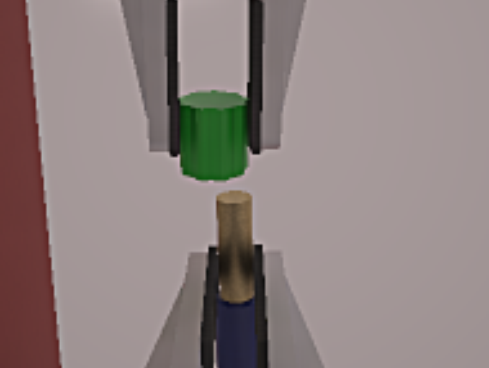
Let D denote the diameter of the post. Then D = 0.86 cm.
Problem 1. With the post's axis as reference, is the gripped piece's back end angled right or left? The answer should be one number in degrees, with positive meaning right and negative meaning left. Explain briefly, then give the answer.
Leading end at [213, 169]
10 mm back along its center line: [213, 129]
If it were straight, that would be at [212, 128]
The difference has a component of 1.4 px right
At about 4.28 px/mm, that's 1.4 / 4.28 = 0.3 mm
Its back end leans asin(0.3 / 10) = 2° that way, so its leading end points left
Final answer: 2
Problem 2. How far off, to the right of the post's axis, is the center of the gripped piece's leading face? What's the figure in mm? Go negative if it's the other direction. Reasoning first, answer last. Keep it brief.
Leading end at [213, 169], post at [233, 196]
Gap along the axis ≈ 6.9 mm
Pushed straight on, it lands at [214, 196]
Its miss has a component of 19.0 px left
Scale that way ≈ 4.18 px/mm
Offset = 19.0 / 4.18 = 4.5 mm
Final answer: -4.5
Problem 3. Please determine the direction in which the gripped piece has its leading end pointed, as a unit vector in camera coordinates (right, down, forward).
[-0.01, 0.96, 0.28]
